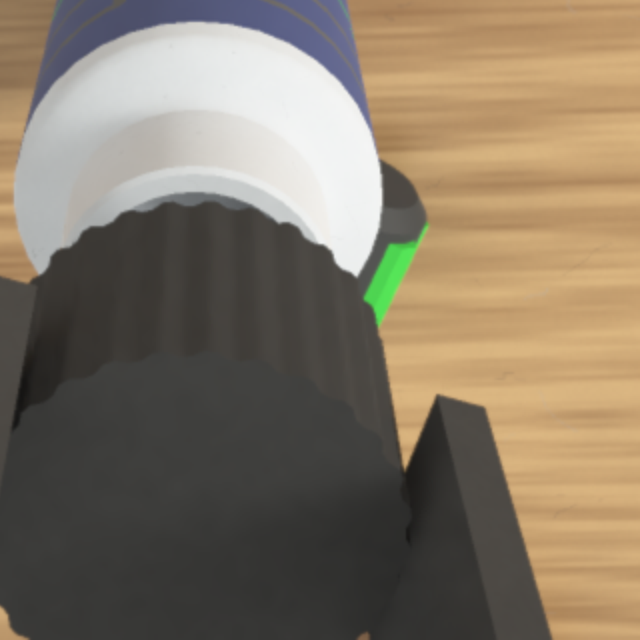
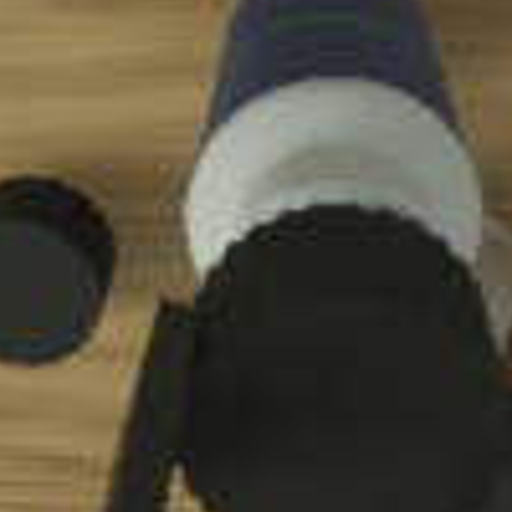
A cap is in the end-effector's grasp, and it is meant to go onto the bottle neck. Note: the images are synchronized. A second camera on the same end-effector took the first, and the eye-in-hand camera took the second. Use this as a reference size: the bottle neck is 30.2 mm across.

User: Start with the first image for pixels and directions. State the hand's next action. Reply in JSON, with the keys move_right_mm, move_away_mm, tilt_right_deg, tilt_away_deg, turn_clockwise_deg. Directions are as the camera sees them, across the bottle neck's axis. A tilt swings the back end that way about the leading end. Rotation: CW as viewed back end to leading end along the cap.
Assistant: {"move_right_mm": -0.1, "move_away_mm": 0.4, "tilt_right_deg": 0, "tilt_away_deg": 0, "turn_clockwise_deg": 0}
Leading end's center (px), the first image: (194, 365)
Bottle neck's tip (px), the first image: (195, 293)
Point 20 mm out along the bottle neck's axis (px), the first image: (192, 418)
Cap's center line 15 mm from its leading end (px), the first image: (192, 472)
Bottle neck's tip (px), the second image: (337, 284)
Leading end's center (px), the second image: (338, 336)
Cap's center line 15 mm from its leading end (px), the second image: (341, 403)
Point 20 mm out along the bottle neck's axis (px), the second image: (340, 364)
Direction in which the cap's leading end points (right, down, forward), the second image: [-0.02, -0.25, 0.97]
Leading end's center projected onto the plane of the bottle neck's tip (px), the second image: (336, 287)
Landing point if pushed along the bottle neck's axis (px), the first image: (196, 290)

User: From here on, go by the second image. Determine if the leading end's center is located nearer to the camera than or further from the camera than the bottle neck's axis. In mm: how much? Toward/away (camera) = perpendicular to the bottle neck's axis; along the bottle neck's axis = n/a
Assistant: 0.4 mm further

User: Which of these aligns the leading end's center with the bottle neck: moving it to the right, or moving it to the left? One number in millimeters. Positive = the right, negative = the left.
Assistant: 0.1
